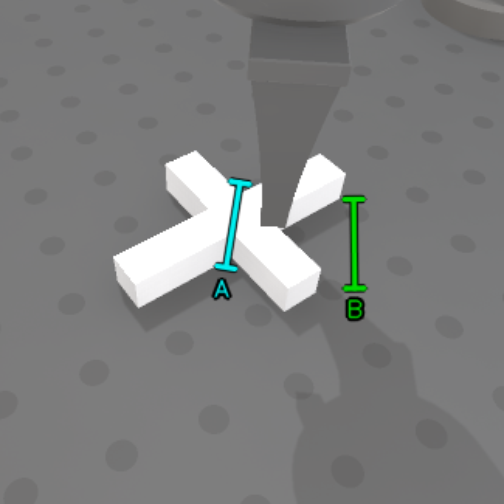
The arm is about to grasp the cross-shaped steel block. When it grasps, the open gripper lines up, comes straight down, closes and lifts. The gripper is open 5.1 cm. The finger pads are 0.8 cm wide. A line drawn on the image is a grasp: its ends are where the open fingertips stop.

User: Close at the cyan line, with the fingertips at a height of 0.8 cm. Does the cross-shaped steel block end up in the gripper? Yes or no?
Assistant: Yes
